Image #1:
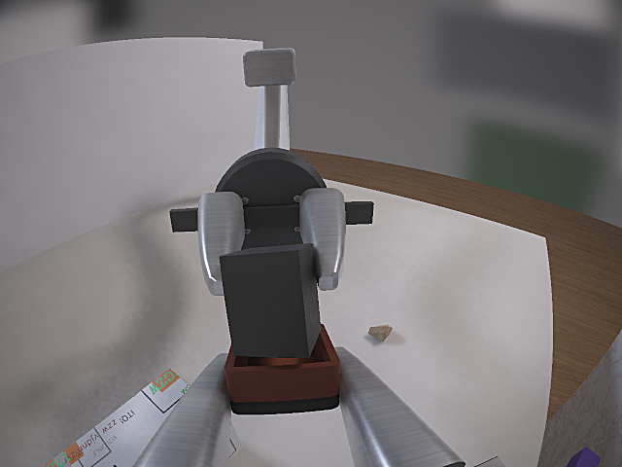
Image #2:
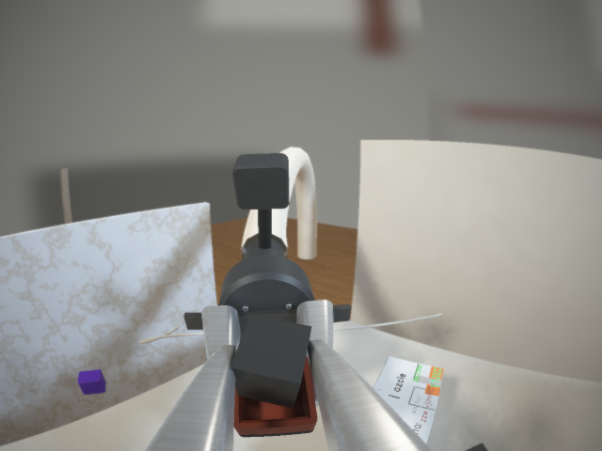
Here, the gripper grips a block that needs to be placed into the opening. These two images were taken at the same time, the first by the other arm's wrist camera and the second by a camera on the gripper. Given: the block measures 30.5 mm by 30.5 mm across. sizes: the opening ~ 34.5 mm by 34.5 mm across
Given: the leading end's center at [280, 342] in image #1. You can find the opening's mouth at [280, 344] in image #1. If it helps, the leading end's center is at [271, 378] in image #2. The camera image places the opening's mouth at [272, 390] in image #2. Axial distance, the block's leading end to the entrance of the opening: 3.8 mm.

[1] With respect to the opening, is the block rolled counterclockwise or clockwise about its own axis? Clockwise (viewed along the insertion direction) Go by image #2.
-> clockwise

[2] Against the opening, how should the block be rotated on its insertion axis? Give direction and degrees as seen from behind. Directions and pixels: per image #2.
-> Anticlockwise 17°

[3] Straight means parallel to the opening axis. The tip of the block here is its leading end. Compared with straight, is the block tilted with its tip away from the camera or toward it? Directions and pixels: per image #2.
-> It's tilted with its tip away from the camera.

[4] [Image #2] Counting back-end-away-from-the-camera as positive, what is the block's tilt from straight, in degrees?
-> -3 degrees

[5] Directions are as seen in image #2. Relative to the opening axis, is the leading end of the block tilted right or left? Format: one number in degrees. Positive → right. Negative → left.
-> -3

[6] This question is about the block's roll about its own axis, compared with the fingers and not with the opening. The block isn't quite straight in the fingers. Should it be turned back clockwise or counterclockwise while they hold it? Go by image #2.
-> It should be turned back counterclockwise, 17 degrees.

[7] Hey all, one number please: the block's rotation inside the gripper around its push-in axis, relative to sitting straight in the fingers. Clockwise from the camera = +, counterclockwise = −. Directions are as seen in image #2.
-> 17°

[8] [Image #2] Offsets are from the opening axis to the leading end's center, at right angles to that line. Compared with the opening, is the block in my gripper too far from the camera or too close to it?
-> It's too far from the camera.

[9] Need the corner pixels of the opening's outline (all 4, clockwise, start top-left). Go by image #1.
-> [245, 330], [313, 327], [325, 359], [238, 364]

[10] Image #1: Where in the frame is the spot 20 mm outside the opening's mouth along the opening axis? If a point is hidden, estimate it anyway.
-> [278, 302]

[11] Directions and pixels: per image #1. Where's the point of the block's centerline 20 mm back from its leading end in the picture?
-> [275, 297]

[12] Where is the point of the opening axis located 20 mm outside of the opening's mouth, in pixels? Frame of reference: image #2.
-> [270, 376]

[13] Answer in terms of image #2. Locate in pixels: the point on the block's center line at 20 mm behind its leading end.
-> [272, 364]

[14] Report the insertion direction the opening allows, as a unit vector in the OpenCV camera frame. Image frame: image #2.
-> [-0.02, 0.82, 0.57]

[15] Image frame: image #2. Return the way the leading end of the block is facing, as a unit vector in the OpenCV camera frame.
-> [-0.08, 0.79, 0.61]

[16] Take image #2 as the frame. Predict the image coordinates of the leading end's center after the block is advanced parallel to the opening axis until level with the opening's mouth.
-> [271, 380]

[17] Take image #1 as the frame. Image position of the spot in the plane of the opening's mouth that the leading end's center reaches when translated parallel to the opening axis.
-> [281, 350]

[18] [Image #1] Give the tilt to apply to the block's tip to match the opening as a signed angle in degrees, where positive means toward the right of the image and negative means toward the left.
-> -3°

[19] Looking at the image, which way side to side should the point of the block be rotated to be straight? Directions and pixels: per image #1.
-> Left
